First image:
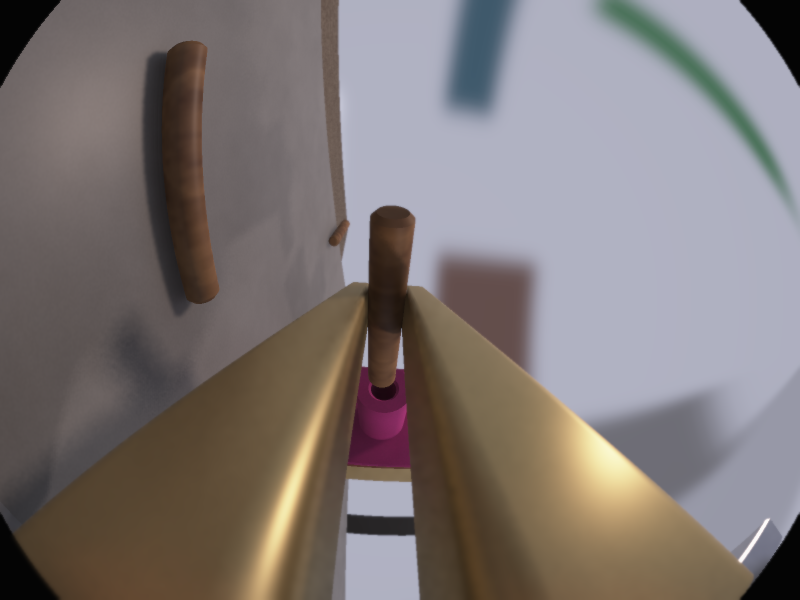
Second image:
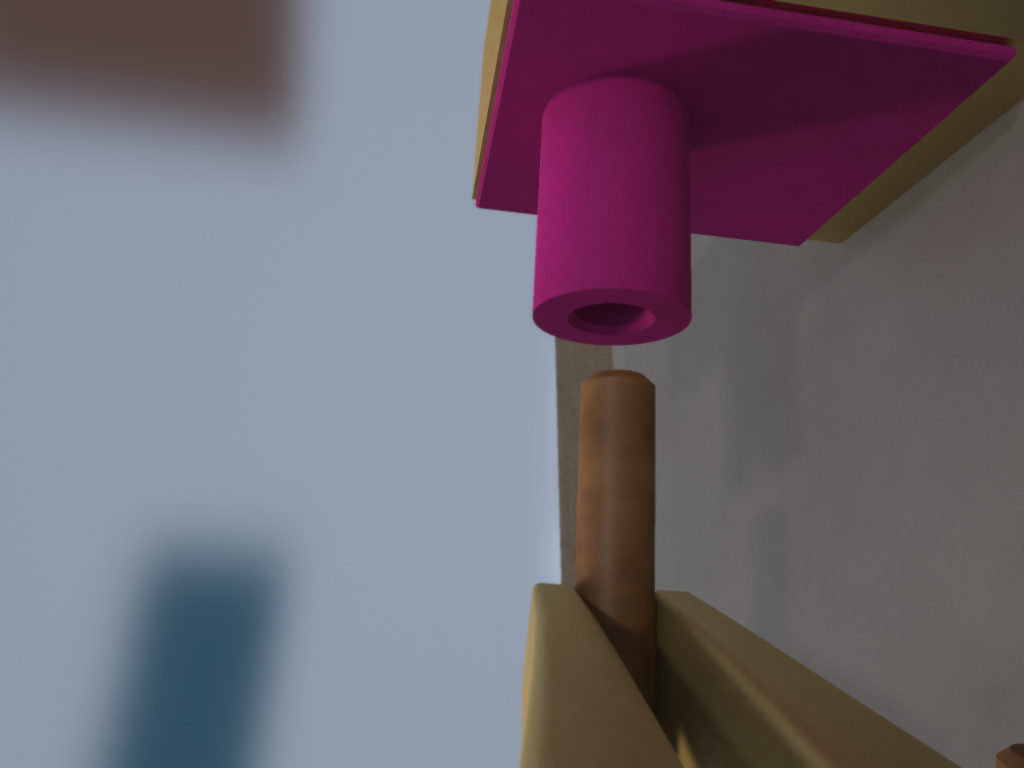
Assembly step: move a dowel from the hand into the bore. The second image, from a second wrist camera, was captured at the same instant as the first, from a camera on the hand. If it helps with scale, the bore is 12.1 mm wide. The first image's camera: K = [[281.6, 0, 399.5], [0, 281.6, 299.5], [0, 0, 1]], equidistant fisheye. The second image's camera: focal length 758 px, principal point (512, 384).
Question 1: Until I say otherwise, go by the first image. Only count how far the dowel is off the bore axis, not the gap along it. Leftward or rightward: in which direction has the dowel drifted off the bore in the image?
Leftward
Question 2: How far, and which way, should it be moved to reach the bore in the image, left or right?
1.3 mm right
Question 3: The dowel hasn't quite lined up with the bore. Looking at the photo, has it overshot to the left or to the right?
It has overshot to the left.
